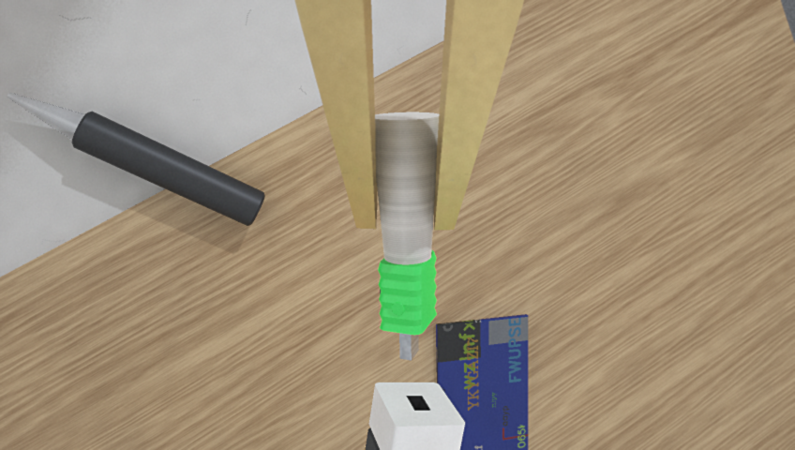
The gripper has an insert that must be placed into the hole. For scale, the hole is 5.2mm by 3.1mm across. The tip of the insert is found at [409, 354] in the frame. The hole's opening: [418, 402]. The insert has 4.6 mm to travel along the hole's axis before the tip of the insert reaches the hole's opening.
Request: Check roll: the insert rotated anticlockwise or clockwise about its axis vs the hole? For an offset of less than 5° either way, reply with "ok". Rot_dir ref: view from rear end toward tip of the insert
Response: clockwise
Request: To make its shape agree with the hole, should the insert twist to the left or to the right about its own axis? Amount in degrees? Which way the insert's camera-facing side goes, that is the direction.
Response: 37° right
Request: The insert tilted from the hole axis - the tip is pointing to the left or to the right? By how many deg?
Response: 9° right
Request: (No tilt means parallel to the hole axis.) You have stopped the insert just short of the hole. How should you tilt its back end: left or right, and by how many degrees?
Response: Right, 9°
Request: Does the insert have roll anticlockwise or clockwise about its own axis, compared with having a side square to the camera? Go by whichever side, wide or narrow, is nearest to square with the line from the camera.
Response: clockwise
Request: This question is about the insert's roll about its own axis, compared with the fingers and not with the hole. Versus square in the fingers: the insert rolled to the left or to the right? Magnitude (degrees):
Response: 20° left
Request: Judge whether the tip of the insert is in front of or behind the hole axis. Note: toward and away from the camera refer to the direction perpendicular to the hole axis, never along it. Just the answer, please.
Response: behind
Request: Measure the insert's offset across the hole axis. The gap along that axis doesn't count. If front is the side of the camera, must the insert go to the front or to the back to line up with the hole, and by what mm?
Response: To the front, 10.2 mm.
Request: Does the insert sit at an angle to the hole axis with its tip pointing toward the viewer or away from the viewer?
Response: away
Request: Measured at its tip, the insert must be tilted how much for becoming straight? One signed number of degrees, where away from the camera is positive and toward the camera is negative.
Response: -4°
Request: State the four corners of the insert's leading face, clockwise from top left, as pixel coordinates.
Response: [407, 349], [418, 350], [411, 360], [399, 359]
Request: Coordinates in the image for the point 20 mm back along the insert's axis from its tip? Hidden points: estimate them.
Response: [407, 261]
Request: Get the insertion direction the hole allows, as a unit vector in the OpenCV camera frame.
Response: [-0.15, 0.96, 0.22]
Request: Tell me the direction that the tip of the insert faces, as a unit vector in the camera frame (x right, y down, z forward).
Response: [0.02, 0.96, 0.27]
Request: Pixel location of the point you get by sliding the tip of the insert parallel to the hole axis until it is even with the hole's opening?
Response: [406, 375]
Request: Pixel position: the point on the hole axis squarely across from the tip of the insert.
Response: [422, 380]
